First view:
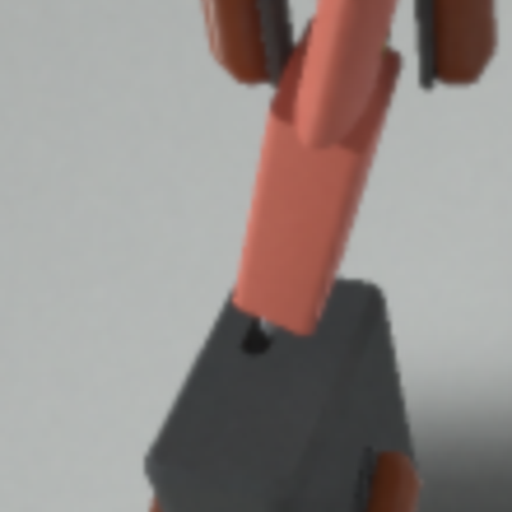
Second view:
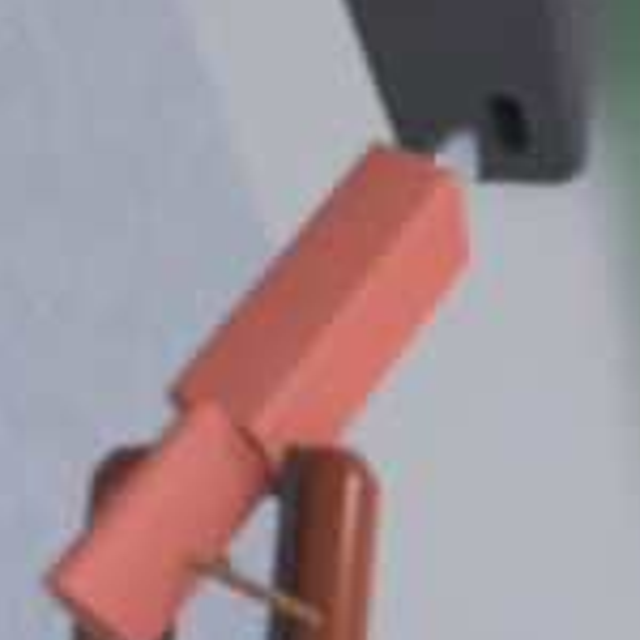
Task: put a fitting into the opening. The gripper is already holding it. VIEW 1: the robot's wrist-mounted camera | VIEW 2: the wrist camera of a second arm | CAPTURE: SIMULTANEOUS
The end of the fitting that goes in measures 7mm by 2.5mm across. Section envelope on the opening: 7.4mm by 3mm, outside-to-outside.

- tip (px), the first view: [280, 314]
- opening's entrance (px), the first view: [263, 328]
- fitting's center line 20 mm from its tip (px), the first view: [314, 178]
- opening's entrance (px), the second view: [506, 125]
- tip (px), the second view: [466, 148]
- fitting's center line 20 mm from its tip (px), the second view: [321, 334]
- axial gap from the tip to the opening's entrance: 3.1 mm
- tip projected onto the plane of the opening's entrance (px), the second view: [469, 115]
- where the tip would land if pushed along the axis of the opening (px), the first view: [287, 340]
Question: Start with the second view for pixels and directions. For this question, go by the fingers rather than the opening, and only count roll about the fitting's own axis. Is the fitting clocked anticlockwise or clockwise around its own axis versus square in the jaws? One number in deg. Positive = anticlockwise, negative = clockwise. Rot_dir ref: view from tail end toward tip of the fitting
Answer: -13
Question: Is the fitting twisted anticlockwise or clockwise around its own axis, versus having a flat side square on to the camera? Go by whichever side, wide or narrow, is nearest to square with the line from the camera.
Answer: anticlockwise
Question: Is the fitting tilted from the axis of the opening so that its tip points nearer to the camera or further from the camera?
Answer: further
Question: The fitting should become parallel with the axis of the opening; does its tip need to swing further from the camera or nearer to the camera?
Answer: nearer
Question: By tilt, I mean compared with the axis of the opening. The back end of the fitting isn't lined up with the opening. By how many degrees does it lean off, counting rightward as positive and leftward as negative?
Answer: -25°
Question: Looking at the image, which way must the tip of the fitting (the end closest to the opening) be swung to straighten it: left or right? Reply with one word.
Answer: left
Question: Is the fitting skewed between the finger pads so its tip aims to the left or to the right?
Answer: right
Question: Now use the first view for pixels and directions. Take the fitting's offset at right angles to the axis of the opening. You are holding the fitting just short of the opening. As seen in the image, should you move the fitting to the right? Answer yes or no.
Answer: No
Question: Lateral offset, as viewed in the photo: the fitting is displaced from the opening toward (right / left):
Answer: Right
